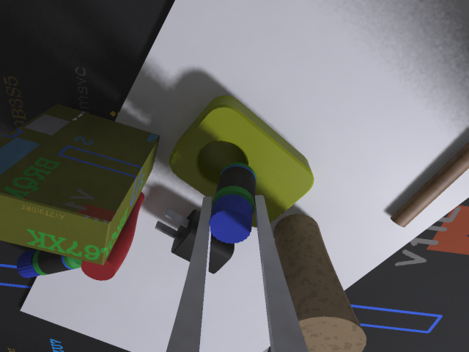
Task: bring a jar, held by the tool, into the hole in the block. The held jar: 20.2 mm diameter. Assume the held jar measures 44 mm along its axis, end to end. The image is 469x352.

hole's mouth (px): [222, 164]
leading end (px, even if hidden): [238, 176]
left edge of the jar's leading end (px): [224, 174]
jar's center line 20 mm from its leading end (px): [235, 196]
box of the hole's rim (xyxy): [197, 141, 246, 184]
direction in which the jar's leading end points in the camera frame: [0.10, -0.51, 0.85]
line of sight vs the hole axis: 29°
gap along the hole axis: 2.2 mm
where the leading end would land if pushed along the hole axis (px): [238, 174]
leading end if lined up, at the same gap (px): [221, 166]
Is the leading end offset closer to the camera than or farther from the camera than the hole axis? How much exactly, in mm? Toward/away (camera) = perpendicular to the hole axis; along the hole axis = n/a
5.8 mm farther
